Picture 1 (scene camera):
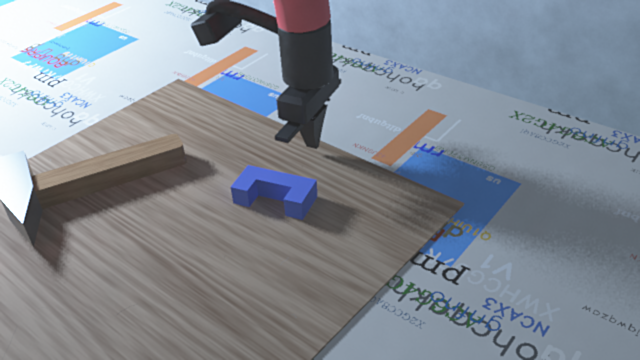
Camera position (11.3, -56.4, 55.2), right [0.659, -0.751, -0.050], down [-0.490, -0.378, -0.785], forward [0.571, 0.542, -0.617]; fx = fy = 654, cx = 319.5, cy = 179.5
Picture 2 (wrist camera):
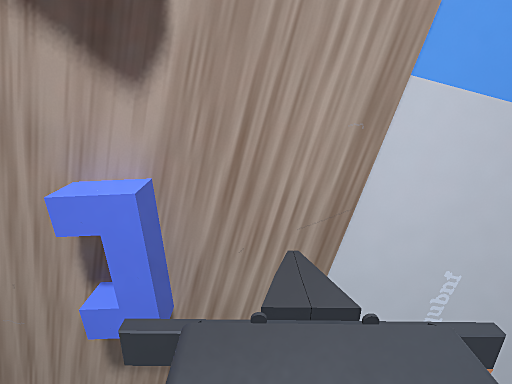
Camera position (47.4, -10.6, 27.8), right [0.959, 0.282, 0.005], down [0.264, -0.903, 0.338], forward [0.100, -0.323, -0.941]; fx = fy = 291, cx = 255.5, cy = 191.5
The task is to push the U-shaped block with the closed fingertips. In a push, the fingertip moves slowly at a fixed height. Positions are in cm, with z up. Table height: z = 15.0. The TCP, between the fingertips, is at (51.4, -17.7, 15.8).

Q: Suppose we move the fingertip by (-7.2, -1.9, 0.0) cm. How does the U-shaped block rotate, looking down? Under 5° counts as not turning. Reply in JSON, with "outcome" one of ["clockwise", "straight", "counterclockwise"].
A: {"outcome": "straight"}

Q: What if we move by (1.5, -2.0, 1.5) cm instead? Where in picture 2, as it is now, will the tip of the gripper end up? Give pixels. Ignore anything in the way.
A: (312, 323)

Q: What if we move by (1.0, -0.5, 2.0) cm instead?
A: (317, 302)
